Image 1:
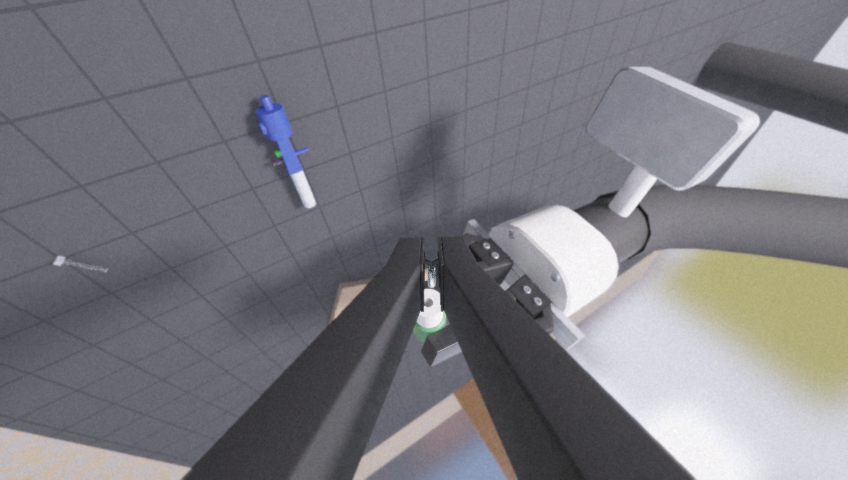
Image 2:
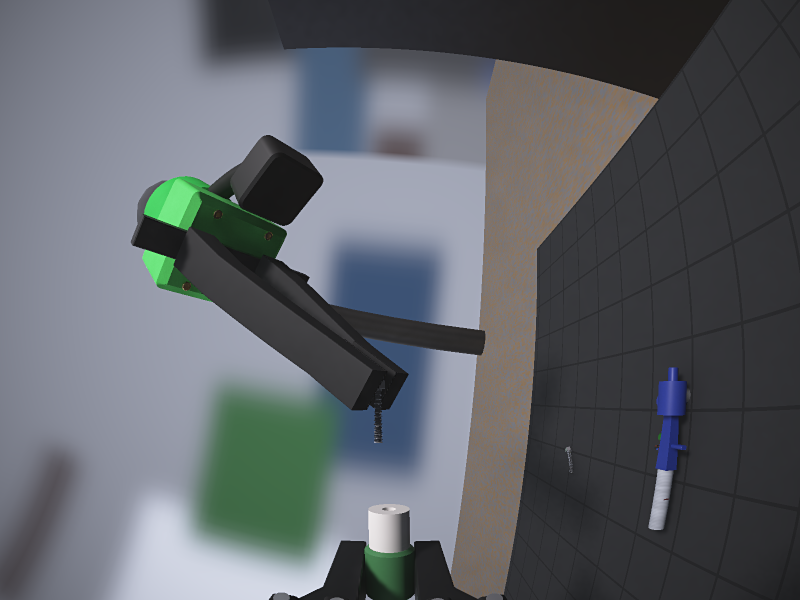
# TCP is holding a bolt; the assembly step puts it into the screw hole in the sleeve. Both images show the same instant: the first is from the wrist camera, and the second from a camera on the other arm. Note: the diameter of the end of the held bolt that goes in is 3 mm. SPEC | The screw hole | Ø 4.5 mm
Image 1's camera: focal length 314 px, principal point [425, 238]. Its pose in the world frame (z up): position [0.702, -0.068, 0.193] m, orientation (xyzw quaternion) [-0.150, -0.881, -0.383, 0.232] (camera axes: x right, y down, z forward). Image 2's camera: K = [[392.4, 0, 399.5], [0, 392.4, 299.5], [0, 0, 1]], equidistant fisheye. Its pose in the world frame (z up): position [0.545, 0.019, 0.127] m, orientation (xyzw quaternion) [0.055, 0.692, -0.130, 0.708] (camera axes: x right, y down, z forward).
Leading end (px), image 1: [431, 284]
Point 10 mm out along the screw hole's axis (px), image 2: [388, 480]
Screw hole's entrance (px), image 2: [388, 509]
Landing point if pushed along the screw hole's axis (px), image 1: [431, 308]
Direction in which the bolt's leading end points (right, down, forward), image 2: [0.01, 0.97, -0.26]
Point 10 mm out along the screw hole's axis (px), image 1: [427, 292]
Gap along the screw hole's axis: 22.5 mm
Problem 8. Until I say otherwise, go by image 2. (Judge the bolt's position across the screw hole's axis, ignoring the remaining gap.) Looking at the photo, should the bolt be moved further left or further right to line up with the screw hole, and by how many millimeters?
Further right, 3.2 mm
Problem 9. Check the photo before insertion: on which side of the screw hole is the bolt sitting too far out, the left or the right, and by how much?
The left, 3.2 mm
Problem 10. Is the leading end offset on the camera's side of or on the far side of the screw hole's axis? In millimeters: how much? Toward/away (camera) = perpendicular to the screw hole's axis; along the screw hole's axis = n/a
Far side, 0.3 mm
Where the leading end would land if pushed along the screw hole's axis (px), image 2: [379, 508]
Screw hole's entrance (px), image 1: [428, 302]
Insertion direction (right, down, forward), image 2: [0.01, 0.97, -0.26]
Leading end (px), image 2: [378, 442]
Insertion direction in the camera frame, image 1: [0.02, 0.58, 0.81]
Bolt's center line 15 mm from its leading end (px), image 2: [377, 396]
